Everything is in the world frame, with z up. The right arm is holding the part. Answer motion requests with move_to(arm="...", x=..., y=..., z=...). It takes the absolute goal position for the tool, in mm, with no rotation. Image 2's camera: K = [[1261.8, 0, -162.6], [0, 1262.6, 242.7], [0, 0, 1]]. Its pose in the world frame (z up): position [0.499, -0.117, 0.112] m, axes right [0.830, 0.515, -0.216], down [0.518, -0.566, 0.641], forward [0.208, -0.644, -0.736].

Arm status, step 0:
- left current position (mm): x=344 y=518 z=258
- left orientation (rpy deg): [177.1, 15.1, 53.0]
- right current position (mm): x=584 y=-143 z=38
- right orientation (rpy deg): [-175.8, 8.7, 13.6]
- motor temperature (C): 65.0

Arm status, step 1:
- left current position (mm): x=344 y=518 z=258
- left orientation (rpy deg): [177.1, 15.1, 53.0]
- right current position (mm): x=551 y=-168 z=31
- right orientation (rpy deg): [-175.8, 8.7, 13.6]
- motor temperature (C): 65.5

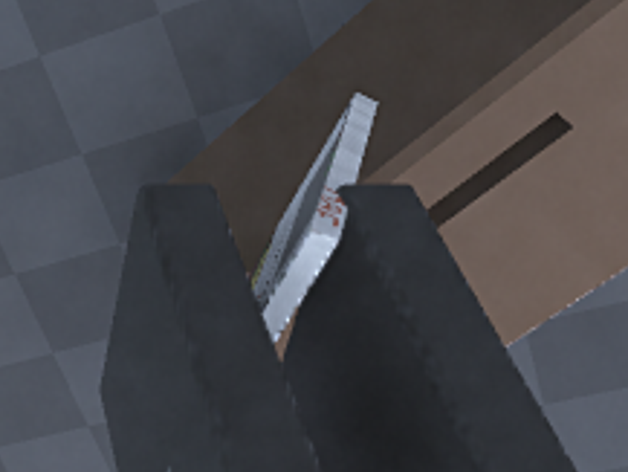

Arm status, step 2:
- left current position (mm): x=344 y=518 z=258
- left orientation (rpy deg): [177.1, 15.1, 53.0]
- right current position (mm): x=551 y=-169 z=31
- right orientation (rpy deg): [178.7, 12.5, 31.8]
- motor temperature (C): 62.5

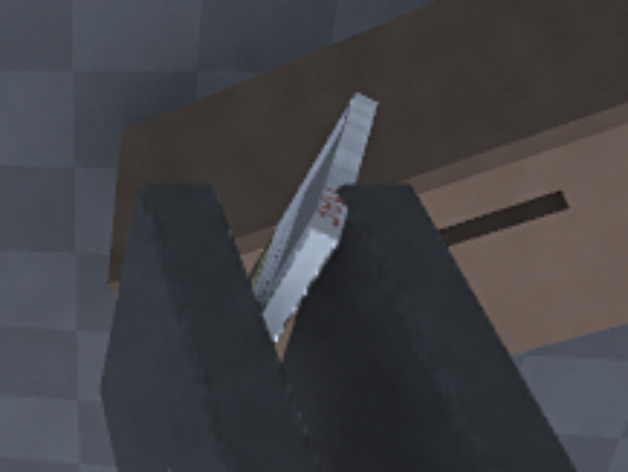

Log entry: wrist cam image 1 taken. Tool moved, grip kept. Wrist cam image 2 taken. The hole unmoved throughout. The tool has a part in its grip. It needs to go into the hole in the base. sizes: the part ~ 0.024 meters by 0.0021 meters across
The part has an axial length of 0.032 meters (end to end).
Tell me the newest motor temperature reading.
62.5 C
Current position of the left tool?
x=344 y=518 z=258
